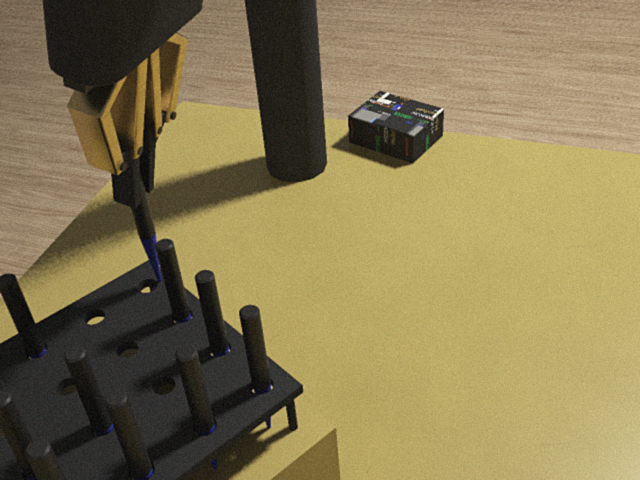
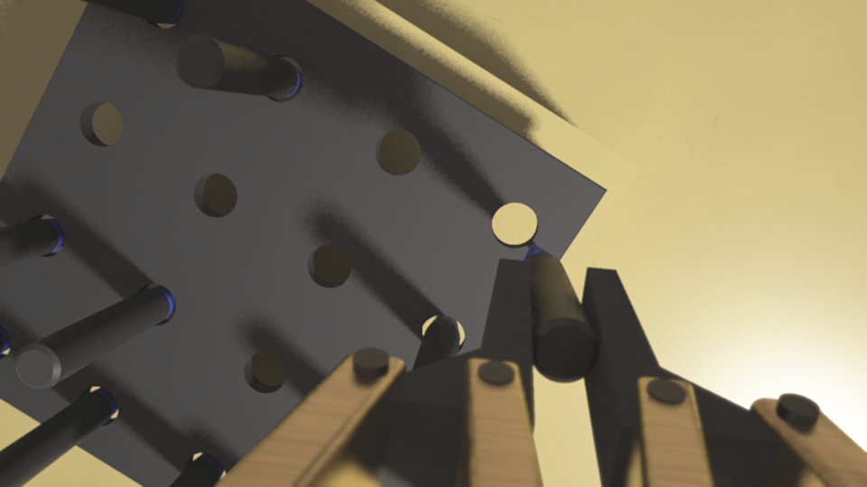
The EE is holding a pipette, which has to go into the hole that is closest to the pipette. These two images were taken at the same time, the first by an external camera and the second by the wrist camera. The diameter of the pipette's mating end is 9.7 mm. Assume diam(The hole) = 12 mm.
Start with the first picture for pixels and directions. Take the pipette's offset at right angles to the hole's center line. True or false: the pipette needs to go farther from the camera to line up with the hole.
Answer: False

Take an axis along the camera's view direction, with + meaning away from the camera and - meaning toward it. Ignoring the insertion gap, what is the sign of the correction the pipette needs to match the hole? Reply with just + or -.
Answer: -

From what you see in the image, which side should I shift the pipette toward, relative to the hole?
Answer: The left

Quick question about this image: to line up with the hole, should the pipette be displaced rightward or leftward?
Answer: It should be displaced leftward.

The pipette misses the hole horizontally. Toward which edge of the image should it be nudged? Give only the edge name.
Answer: left
